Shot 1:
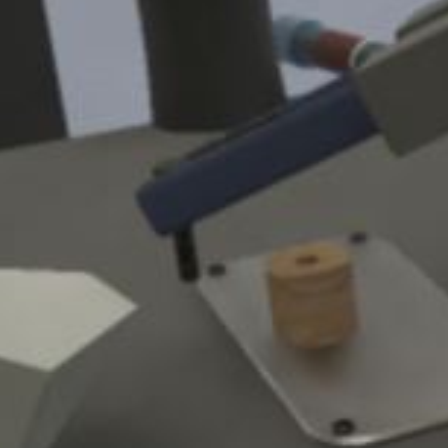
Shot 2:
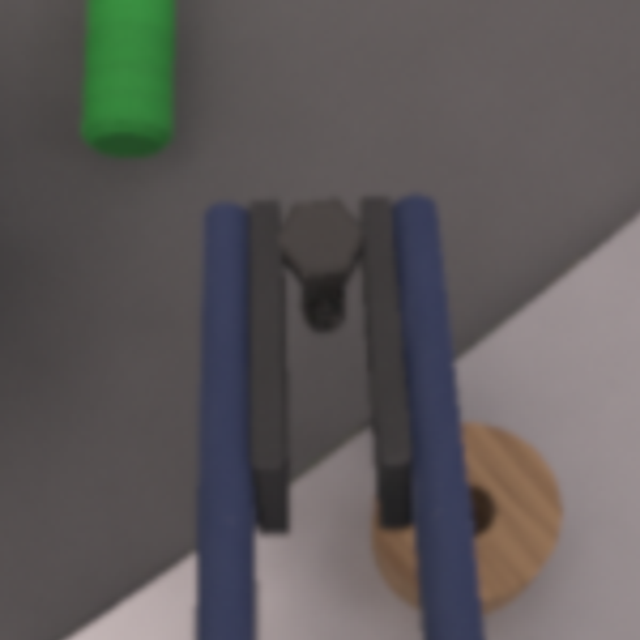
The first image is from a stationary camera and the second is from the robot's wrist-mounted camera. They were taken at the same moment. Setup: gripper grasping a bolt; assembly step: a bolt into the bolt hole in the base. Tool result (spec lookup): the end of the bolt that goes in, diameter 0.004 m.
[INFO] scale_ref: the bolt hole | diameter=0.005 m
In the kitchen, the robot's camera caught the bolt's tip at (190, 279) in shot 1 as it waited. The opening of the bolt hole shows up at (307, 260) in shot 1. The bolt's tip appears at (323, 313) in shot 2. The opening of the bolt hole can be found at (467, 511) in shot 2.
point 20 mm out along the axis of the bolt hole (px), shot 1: (294, 161)
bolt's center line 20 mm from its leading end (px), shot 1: (173, 177)
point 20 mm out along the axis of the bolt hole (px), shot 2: (483, 468)
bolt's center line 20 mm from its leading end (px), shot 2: (321, 246)
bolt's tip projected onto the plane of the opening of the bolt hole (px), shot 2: (324, 317)
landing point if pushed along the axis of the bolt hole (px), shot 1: (191, 284)
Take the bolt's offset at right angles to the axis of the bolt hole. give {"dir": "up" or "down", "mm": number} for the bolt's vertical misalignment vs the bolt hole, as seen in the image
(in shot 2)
{"dir": "up", "mm": 18.4}
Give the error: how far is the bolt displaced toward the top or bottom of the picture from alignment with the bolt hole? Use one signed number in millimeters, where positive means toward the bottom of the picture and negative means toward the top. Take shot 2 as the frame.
-18.4 mm
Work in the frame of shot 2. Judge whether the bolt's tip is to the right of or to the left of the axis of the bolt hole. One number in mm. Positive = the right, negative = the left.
-12.5
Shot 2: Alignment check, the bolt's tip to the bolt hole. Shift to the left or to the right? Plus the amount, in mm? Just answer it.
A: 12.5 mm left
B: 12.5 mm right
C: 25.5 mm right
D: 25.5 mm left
B
